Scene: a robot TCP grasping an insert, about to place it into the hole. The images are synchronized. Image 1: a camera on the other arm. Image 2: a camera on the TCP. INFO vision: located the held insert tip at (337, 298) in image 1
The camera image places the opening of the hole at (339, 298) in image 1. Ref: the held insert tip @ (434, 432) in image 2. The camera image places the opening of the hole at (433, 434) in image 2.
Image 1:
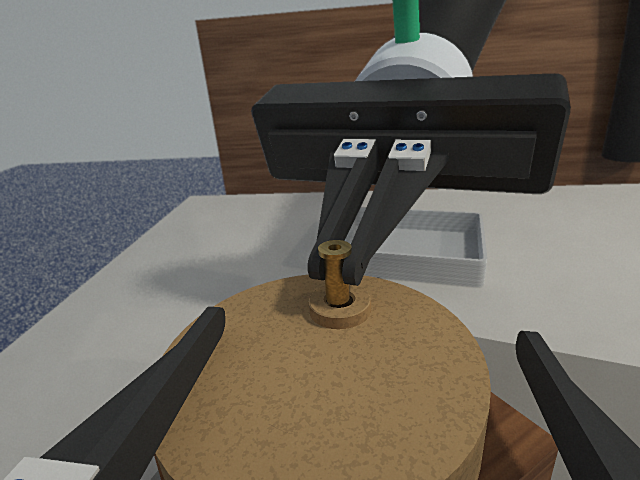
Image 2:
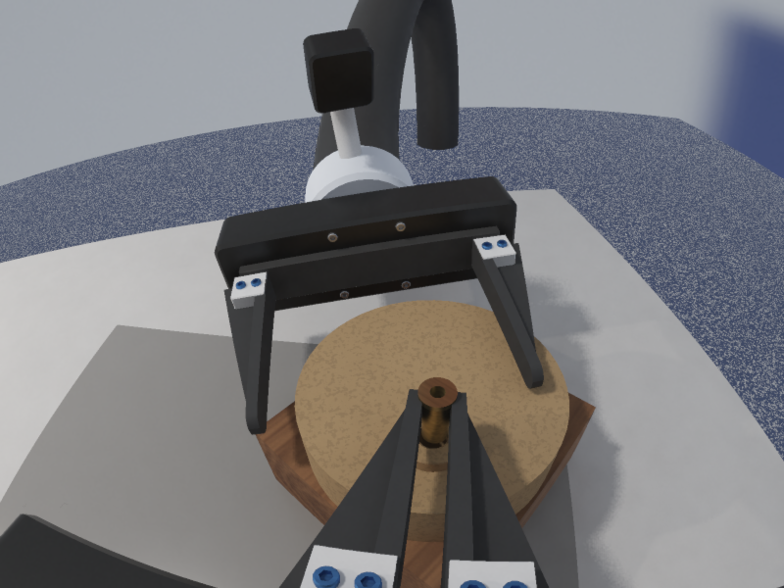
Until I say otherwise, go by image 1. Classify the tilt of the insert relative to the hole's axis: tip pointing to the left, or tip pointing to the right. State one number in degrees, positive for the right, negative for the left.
0.0
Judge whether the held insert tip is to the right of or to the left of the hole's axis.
Left
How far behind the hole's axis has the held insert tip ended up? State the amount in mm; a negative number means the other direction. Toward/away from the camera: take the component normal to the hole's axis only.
-0.3
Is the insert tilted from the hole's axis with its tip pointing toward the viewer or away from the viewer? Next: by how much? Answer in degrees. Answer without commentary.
0.0 degrees
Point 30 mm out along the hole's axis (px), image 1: (335, 229)
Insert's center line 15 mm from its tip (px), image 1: (335, 264)
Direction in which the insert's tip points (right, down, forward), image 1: [0.07, 0.90, 0.42]
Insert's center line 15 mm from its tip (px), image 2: (436, 406)
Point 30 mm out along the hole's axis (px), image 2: (437, 377)
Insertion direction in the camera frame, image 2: [0.03, 0.78, 0.62]
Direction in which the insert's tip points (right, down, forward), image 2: [0.03, 0.78, 0.62]
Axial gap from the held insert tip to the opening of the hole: 0.4 mm
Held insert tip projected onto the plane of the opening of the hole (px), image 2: (434, 433)
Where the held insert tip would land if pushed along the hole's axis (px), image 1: (337, 299)
